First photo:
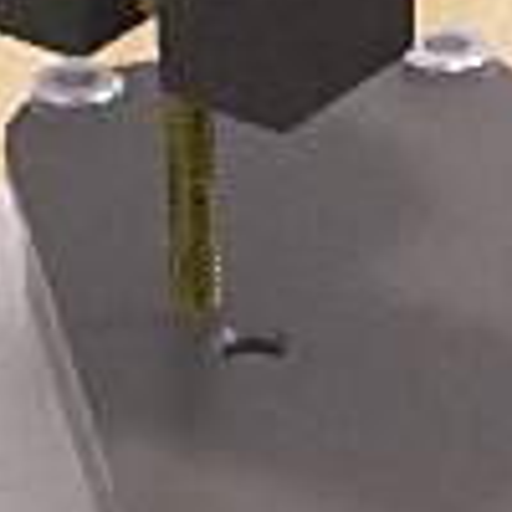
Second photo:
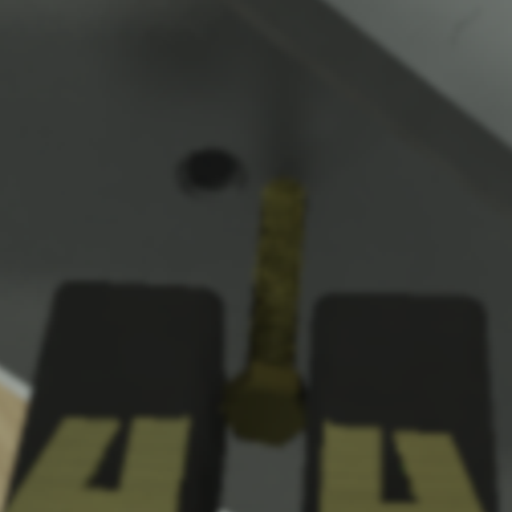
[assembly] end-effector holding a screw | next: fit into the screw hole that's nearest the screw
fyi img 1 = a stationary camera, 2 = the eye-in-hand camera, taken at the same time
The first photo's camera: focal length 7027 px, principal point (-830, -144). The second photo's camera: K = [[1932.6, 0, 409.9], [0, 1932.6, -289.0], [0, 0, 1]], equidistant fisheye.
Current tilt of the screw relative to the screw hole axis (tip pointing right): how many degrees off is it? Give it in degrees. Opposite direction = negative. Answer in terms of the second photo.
+2.0

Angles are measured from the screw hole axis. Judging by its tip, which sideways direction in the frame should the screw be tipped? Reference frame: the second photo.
Left

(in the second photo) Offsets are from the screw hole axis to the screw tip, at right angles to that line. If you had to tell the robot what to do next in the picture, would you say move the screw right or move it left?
I'd say move it left.

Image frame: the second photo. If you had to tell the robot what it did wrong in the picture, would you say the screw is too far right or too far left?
I'd say it's too far right.

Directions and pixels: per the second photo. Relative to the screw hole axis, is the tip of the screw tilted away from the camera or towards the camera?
away

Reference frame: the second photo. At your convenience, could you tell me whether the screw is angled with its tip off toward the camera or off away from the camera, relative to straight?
Away

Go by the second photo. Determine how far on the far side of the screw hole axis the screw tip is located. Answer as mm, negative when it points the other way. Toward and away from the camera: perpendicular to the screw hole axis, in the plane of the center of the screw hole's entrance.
+1
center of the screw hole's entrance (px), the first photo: (251, 342)
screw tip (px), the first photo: (195, 304)
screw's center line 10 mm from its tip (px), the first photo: (189, 158)
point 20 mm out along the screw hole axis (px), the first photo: (242, 38)
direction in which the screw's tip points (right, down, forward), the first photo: [0.10, 0.89, 0.45]
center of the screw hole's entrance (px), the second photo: (211, 175)
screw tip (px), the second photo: (284, 194)
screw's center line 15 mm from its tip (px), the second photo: (272, 336)
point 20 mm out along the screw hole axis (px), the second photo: (195, 382)
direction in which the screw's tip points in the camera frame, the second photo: [-0.01, -0.35, 0.94]
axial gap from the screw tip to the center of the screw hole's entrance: 1 mm
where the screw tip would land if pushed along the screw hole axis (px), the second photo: (284, 188)
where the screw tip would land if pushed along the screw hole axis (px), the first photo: (196, 314)
